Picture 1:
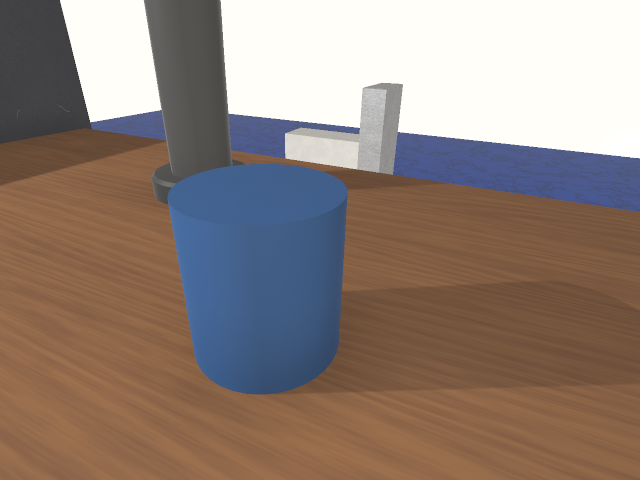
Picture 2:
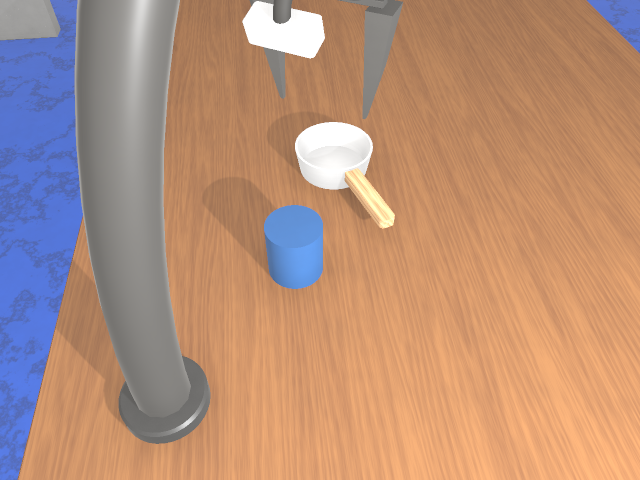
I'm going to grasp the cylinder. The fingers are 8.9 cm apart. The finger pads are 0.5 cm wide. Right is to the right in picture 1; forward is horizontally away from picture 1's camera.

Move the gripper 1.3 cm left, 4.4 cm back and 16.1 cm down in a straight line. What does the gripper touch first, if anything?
Nothing
